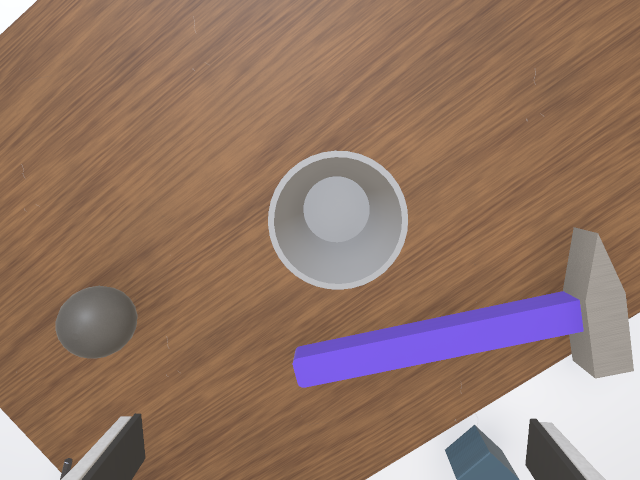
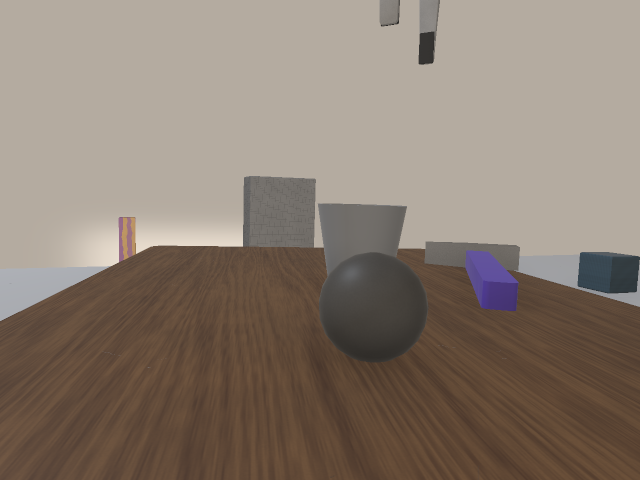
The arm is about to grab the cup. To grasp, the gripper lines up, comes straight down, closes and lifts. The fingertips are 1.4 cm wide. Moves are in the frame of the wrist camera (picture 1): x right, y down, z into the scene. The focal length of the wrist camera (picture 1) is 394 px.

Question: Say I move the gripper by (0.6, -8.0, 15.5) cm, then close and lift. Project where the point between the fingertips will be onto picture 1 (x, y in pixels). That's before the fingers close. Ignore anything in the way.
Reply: (334, 197)

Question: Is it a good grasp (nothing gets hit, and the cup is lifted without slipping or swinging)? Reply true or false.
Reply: true
